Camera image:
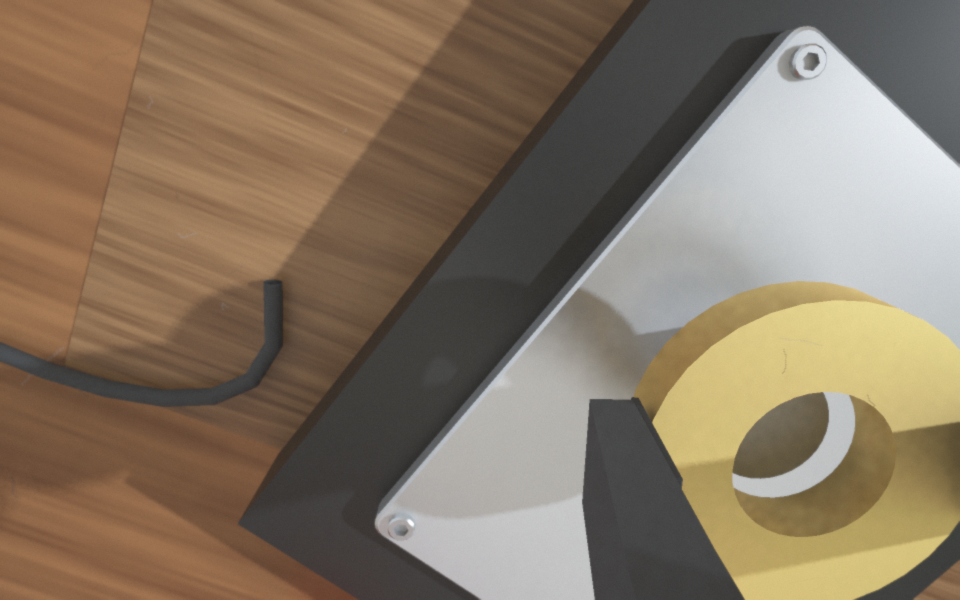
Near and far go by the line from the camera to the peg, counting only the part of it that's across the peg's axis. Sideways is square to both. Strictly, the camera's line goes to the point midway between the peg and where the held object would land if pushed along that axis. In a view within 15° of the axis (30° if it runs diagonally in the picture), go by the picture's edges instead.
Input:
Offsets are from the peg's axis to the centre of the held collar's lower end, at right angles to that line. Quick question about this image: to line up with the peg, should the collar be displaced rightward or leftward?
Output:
It should be displaced leftward.

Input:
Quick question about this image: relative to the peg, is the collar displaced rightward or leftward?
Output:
It's displaced rightward.

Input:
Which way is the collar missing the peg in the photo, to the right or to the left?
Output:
It's missing it to the right.

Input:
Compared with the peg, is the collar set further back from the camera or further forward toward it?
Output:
Further forward

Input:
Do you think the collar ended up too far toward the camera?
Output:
Yes

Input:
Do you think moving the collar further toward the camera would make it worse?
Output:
Yes
